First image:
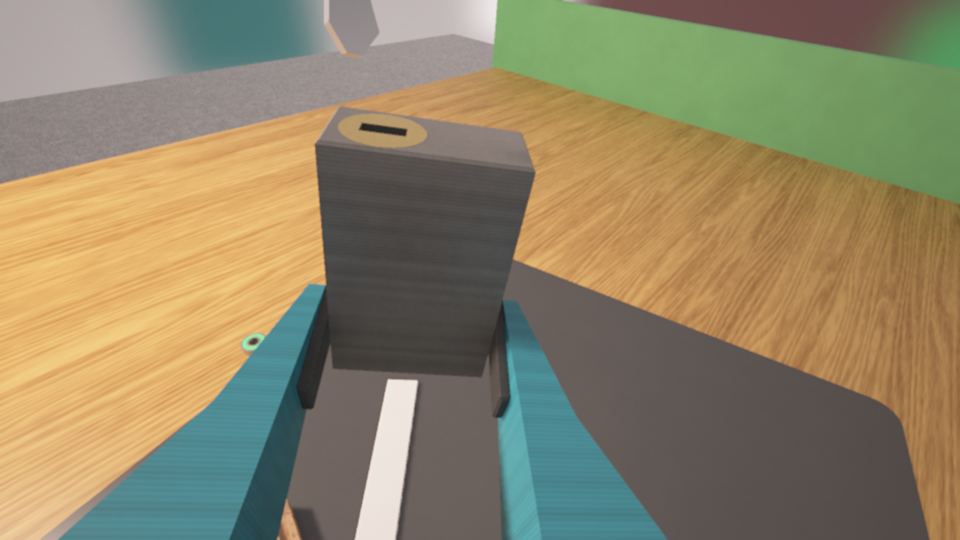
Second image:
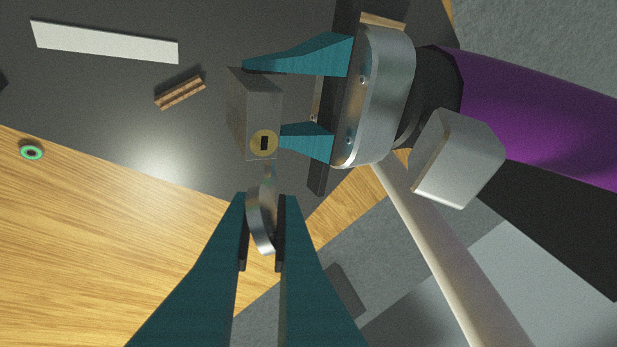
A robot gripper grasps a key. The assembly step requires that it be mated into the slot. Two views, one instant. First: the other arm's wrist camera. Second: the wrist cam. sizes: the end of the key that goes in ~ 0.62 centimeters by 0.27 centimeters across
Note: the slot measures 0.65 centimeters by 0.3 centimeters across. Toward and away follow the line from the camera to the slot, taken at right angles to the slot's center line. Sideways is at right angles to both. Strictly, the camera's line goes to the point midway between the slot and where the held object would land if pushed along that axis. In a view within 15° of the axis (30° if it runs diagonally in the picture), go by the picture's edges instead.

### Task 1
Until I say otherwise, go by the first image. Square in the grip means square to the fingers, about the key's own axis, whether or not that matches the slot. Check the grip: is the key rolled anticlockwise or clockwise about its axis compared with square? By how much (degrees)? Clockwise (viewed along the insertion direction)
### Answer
Anticlockwise, 24°

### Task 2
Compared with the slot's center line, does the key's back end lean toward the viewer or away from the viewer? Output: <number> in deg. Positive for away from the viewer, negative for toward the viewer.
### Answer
19

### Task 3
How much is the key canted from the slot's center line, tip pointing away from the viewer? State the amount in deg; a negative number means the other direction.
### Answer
-19

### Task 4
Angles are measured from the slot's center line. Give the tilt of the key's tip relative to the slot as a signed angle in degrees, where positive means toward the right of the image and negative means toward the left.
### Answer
-2°

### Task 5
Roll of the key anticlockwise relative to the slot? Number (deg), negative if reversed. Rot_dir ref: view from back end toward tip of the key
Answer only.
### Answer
24

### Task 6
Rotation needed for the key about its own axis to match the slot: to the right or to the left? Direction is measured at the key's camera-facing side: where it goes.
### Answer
Left
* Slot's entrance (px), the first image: (383, 129)
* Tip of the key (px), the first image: (351, 55)
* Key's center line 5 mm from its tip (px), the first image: (352, 10)
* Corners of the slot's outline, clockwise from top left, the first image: (361, 122), (407, 129), (406, 137), (358, 130)
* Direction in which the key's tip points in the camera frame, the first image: [-0.12, 0.94, 0.32]
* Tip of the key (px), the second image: (270, 162)
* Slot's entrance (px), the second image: (264, 143)
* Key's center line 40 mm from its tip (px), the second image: (264, 232)
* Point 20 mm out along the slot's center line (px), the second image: (280, 166)
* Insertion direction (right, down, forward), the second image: [-0.41, -0.50, 0.77]
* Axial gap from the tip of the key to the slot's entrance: 9.1 mm
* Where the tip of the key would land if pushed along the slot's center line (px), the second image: (263, 152)
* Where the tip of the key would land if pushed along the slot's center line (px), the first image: (353, 125)

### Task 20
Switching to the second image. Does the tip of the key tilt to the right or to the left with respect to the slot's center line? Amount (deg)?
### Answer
Right, 17°

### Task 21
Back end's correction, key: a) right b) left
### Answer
a
